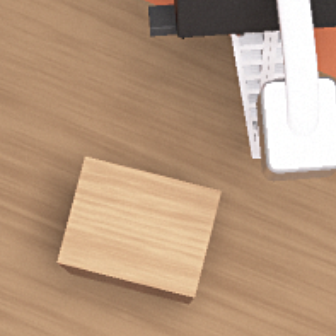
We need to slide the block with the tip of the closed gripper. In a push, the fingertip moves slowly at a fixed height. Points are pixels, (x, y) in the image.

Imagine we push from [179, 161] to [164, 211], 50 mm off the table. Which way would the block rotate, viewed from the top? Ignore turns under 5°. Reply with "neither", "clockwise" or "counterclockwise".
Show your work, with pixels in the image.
In the image, it goes mostly down.
The center of mass is at [140, 235].
The push's line passes right of the center of mass.
Pushing down, right of the center of mass, turns it clockwise.
Answer: clockwise
